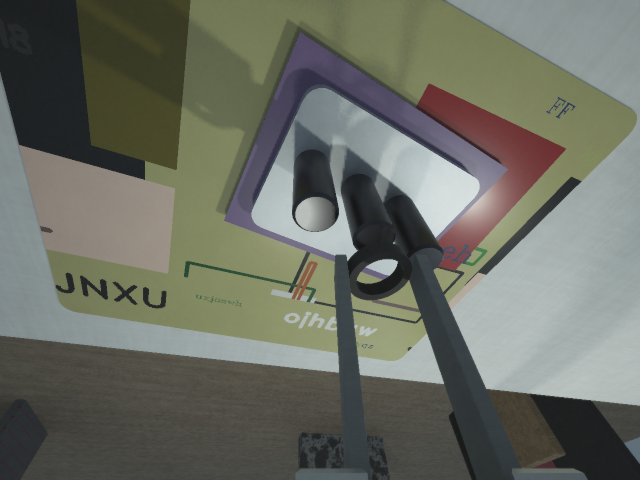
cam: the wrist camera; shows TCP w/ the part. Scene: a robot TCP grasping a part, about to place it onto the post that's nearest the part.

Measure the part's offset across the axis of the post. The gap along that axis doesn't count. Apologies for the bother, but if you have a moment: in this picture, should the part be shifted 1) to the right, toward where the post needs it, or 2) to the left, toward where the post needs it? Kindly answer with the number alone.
1
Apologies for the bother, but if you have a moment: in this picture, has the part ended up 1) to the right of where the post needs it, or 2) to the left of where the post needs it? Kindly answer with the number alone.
2
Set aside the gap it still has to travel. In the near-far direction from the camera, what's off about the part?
It's too far from the camera.
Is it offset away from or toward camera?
Away
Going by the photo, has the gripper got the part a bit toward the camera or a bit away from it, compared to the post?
A bit away from the camera, 4.6 mm.
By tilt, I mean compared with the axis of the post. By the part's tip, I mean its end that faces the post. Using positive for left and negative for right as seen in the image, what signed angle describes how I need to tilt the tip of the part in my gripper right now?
-7°
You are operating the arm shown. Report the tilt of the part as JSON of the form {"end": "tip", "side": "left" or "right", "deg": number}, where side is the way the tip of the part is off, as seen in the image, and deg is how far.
{"end": "tip", "side": "left", "deg": 7}
